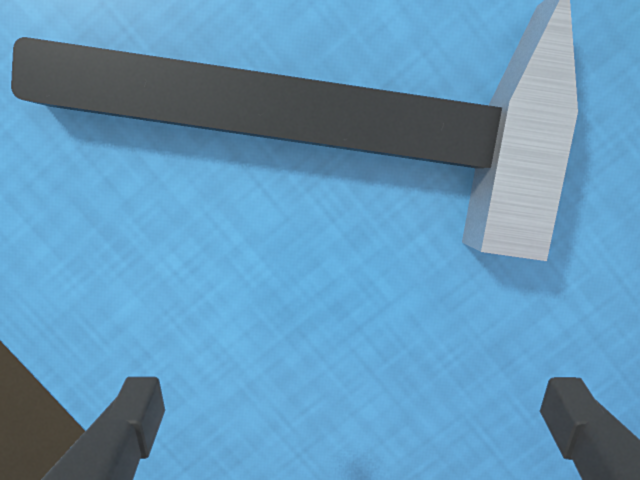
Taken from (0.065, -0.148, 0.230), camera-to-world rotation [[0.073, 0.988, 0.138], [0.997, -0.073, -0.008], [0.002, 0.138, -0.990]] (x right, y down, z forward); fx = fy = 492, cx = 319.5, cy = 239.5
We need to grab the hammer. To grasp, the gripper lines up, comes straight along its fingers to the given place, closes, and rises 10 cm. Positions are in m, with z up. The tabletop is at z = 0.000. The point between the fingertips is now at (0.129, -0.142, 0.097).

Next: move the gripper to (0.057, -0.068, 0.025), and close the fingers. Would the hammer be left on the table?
No.

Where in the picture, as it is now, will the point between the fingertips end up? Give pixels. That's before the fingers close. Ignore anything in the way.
(512, 137)

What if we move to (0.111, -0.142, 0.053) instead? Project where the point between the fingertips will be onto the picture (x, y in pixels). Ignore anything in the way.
(342, 296)

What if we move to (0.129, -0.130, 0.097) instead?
(397, 391)

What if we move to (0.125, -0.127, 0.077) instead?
(396, 351)

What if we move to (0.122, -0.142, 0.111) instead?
(355, 396)

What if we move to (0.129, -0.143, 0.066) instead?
(346, 354)

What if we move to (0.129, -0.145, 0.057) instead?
(340, 346)

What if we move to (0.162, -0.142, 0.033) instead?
(347, 401)
